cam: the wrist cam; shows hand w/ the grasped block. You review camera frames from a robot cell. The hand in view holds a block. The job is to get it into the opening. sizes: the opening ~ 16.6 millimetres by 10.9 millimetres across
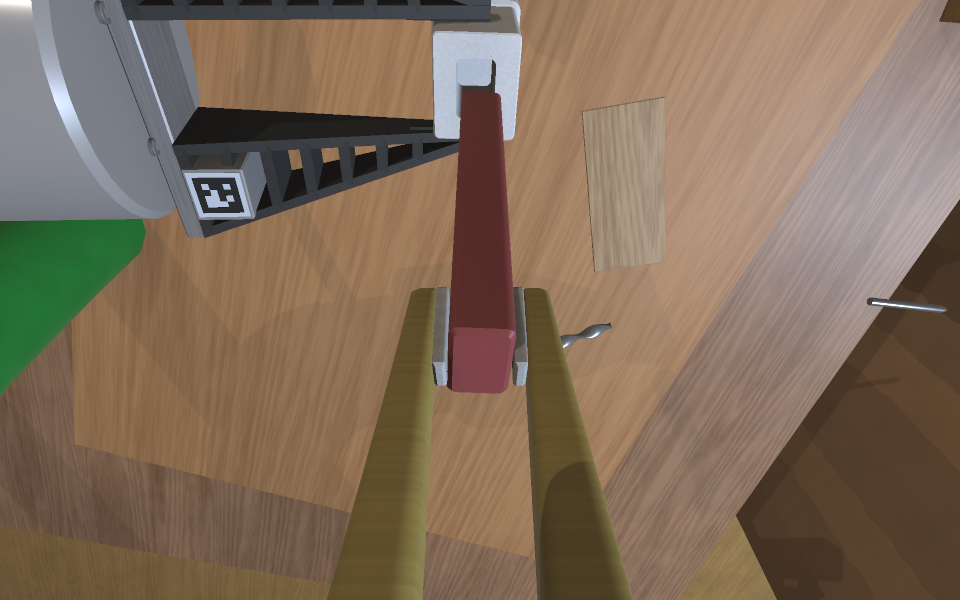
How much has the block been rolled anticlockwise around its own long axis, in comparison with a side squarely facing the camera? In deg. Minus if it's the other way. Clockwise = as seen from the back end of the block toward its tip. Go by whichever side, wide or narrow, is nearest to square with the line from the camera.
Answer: -3

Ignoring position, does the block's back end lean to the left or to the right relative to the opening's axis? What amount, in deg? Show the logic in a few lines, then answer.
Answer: Tip at [479, 120]
50 mm back along its center line: [479, 236]
If it were straight, that would be at [483, 227]
The difference has a component of 4.3 px to the left
At about 5.04 px/mm, that's 4.3 / 5.04 = 0.9 mm
Its back end leans asin(0.9 / 50) = 1° that way, so its tip points to the right
Answer: left, 1°

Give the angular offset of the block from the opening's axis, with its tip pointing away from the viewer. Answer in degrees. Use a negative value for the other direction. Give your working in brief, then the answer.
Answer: If it were straight, the block would be seen about 24° from end-on
It's seen about 26° from end-on
Its back end leans 26 - 24 = 2° away from the viewer, so its tip points toward the viewer
Answer: -2

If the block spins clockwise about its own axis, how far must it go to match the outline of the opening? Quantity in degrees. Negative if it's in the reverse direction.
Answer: -1

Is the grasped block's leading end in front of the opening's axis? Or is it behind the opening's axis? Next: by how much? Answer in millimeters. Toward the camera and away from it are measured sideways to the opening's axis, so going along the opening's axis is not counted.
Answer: behind, 3.7 mm

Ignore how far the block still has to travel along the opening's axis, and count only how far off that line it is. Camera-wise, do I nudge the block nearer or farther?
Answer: nearer

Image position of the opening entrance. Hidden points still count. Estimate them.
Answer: [475, 89]

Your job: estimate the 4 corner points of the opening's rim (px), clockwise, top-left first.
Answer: [456, 58], [496, 59], [493, 119], [455, 118]

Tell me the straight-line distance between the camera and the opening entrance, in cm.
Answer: 15.9 cm

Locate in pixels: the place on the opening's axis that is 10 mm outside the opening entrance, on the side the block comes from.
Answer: [475, 104]

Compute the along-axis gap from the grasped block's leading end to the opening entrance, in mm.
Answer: 11.5 mm

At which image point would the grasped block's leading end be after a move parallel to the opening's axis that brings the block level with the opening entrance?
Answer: [479, 102]
